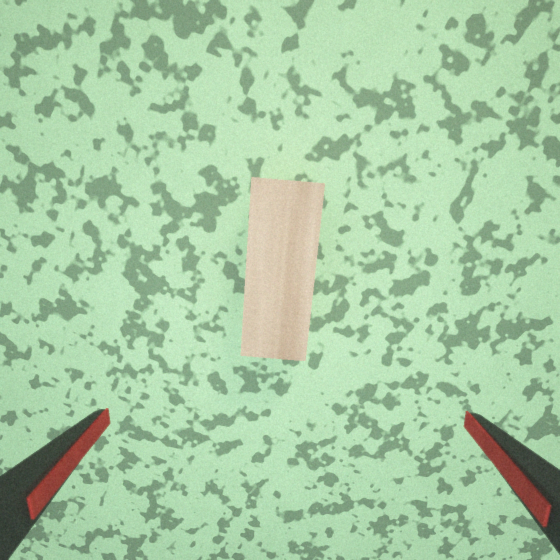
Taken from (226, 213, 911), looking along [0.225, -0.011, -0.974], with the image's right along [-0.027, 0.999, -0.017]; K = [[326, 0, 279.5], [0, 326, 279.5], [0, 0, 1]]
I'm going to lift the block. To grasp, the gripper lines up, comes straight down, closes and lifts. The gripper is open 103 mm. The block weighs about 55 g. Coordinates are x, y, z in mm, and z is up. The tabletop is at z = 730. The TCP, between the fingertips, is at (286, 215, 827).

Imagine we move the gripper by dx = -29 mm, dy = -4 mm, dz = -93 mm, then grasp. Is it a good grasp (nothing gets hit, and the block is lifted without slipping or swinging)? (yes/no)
yes
